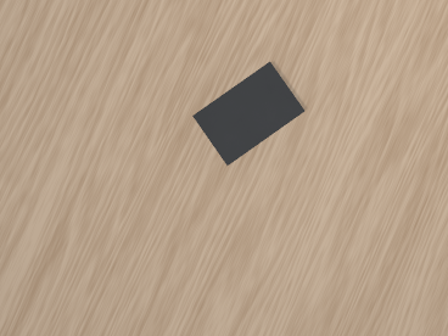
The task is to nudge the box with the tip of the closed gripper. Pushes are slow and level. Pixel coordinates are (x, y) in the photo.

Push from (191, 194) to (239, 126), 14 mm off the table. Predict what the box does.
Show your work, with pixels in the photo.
In the photo, it goes mostly up.
The center of mass is at (248, 112).
The push's line passes through the center of mass.
Pushing up, through the center of mass, slides it with almost no turn.
Answer: It slides along with almost no turn.
